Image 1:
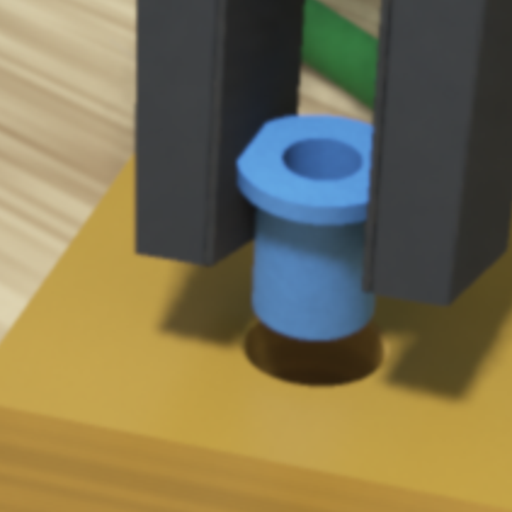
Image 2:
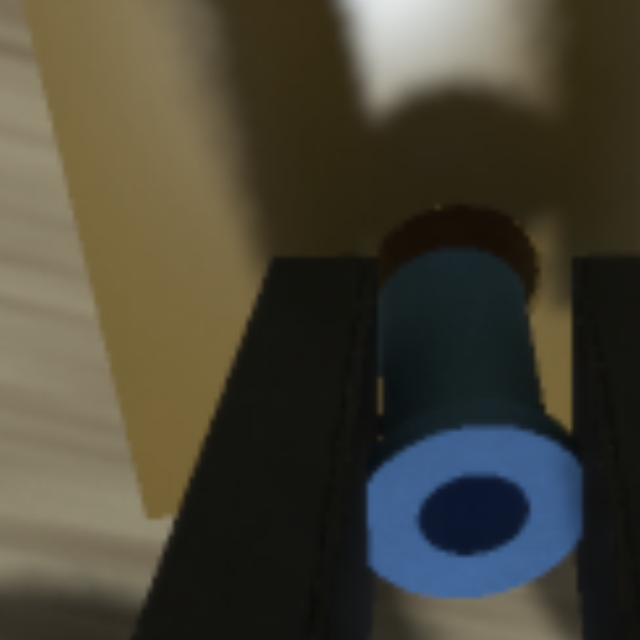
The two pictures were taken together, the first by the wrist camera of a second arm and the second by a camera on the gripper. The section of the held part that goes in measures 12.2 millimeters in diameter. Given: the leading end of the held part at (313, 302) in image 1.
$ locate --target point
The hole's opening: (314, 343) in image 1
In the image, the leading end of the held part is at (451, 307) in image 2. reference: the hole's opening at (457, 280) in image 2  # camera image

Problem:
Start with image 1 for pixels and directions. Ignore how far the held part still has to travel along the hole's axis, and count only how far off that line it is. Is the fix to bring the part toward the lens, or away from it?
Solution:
Toward the lens, 1 mm.
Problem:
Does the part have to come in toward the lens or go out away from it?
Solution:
in
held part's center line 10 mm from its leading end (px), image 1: (318, 219)
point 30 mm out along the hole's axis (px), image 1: (331, 75)
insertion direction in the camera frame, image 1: [-0.02, 0.89, 0.45]
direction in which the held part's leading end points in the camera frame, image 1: [-0.02, 0.86, 0.51]
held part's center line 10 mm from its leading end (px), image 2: (463, 420)
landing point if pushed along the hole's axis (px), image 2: (447, 269)
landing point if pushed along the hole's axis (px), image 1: (311, 336)
